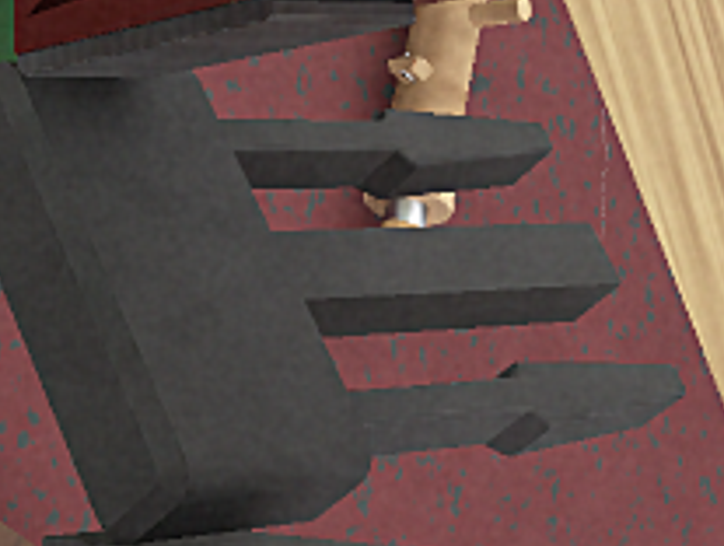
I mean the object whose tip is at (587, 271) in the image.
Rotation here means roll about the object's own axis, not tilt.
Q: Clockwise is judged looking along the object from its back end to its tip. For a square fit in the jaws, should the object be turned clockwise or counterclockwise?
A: Clockwise

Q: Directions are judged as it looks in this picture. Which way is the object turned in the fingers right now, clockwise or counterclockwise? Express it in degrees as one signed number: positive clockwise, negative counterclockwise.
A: -30

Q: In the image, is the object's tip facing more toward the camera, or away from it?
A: Away

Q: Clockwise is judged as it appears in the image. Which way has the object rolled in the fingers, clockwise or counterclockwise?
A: Counterclockwise

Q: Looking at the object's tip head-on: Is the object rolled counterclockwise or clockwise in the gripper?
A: Clockwise
